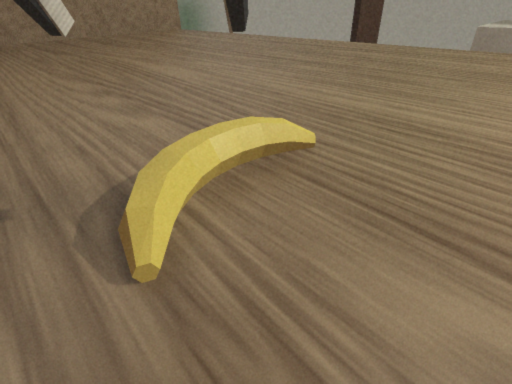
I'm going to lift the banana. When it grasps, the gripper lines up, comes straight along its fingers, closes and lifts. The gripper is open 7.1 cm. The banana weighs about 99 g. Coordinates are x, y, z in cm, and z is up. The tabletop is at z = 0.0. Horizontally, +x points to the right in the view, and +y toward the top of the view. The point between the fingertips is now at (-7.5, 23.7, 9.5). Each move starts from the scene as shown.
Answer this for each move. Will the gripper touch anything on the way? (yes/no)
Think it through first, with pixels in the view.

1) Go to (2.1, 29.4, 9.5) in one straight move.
Path of the gripper's tip: (148, 27) to (343, 14)
Height above the table: 9.5 cm to 9.5 cm
Nothing is in the way.
Answer: no

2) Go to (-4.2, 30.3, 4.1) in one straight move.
Path of the gripper's tip: (148, 27) to (240, 105)
Height above the table: 9.5 cm to 4.1 cm
Nothing is in the way.
Answer: no

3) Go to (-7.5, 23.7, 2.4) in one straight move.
Path of the gripper's tip: (148, 27) to (177, 173)
Height above the table: 9.5 cm to 2.4 cm
Nothing is in the way.
Answer: no
